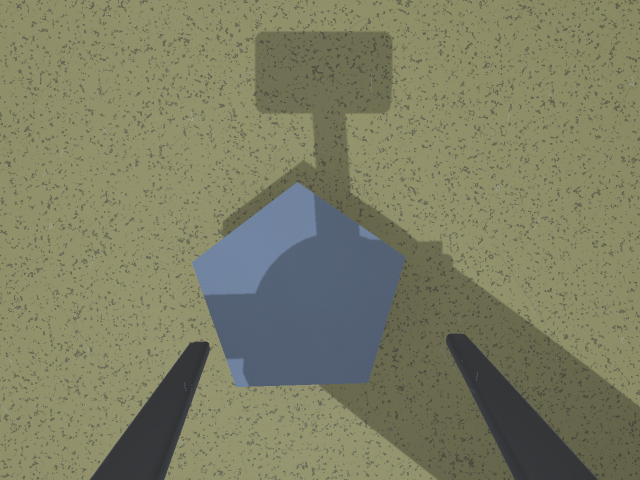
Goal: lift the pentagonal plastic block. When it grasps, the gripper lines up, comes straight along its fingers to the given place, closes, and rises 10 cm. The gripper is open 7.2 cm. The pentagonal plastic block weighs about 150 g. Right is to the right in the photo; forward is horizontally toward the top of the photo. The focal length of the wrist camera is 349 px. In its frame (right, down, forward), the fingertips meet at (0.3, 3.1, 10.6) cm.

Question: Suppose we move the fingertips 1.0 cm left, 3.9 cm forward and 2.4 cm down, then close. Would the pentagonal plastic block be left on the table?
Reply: Yes

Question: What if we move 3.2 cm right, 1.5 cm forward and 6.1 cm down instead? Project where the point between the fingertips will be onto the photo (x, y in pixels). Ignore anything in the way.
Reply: (388, 273)

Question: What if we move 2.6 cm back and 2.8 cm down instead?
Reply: (324, 389)

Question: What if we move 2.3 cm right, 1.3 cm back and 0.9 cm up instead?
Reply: (412, 399)

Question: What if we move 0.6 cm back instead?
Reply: (328, 363)

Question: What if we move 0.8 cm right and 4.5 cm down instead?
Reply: (342, 312)

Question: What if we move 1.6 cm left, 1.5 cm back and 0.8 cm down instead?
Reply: (279, 380)

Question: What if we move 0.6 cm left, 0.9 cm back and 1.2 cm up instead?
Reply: (306, 388)

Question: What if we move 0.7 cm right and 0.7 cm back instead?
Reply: (350, 366)
